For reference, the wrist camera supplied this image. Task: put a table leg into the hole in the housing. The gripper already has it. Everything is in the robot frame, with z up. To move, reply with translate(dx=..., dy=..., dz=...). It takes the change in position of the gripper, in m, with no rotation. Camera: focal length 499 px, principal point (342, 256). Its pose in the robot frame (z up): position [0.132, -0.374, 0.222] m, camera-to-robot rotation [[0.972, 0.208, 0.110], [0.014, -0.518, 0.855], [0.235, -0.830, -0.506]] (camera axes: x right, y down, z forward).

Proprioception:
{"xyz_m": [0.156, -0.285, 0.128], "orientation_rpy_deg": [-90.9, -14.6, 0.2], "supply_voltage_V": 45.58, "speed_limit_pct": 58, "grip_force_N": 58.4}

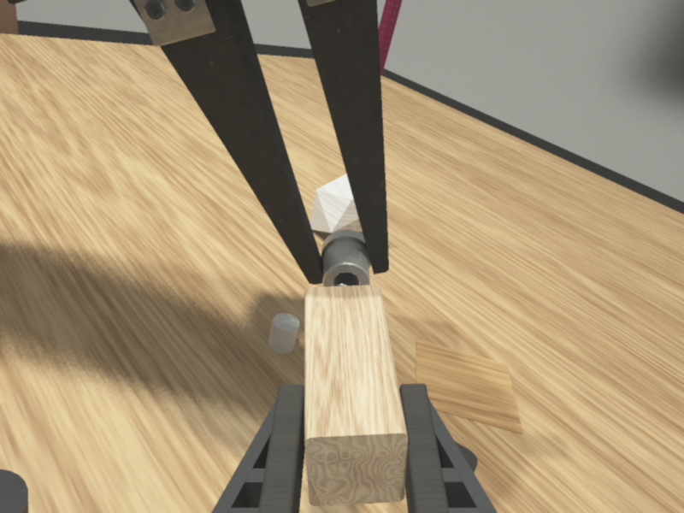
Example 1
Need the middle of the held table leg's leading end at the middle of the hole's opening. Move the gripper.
translate(dx=0.001, dy=0.005, dz=0.001)
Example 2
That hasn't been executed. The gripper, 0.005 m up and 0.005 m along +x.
translate(dx=0.005, dy=0.000, dz=0.005)
